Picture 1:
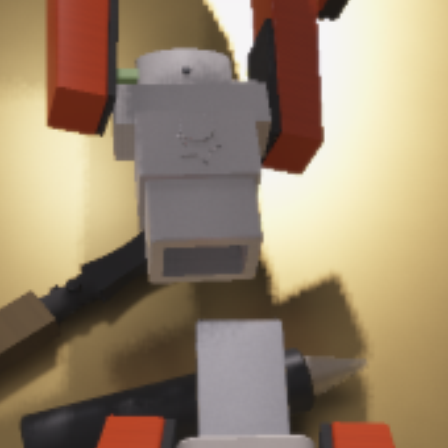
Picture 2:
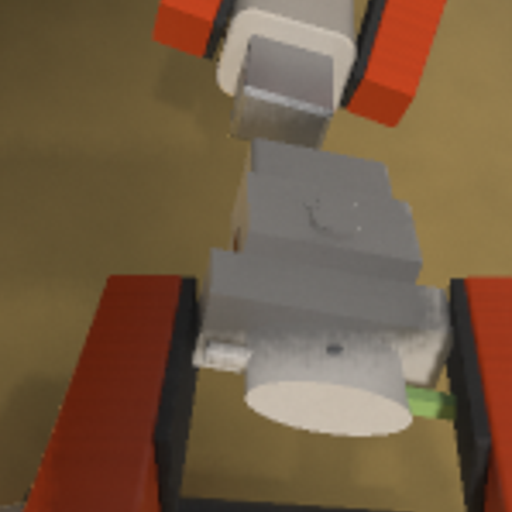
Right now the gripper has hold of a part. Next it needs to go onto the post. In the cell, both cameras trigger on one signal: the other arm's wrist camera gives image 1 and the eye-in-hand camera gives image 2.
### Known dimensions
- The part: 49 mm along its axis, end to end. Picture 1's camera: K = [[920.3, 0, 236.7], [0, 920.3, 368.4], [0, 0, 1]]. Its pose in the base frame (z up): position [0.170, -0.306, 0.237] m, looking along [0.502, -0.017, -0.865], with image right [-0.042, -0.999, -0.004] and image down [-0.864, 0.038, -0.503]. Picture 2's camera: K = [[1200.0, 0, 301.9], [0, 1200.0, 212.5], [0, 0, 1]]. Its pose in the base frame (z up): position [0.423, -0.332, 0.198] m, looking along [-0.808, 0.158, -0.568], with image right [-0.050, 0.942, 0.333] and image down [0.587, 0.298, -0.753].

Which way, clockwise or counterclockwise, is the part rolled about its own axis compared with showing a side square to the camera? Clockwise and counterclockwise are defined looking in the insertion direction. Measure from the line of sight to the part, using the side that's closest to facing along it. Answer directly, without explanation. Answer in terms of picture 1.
counterclockwise
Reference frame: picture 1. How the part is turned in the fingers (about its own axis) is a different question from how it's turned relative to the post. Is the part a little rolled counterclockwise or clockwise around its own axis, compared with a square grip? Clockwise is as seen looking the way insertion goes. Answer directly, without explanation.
clockwise
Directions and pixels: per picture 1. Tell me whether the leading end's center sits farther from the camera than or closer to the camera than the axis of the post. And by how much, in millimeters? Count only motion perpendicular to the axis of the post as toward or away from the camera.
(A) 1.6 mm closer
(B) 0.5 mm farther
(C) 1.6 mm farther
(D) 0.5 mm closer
C
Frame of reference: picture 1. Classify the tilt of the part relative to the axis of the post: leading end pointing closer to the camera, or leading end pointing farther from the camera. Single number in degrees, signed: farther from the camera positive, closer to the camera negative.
0
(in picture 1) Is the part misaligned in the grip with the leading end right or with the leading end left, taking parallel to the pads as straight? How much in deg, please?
right, 4°
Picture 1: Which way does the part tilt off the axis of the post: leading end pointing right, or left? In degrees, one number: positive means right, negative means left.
4
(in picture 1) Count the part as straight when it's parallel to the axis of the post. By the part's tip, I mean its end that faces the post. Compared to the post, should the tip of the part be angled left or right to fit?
Left.
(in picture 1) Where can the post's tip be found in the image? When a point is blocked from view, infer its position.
(237, 329)
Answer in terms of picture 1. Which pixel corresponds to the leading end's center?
(204, 261)
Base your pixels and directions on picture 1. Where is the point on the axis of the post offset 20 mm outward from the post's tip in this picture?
(233, 235)
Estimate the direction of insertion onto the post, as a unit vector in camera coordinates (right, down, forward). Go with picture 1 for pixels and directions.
[0.04, 0.91, -0.42]
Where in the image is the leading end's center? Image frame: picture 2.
(308, 193)
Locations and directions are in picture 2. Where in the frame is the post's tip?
(280, 126)
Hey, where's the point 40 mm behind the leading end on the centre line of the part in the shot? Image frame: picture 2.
(324, 361)
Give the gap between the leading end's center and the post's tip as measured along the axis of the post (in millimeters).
15.5 mm
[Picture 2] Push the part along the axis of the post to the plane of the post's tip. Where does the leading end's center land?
(309, 145)
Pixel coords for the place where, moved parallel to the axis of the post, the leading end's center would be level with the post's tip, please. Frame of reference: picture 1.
(207, 335)
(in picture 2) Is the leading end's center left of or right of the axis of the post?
right
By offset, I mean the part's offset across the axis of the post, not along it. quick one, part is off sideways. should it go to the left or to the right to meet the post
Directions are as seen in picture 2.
to the left
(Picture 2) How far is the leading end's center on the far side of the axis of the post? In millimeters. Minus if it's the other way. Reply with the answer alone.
3.1
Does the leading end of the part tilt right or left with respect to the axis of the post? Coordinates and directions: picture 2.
left
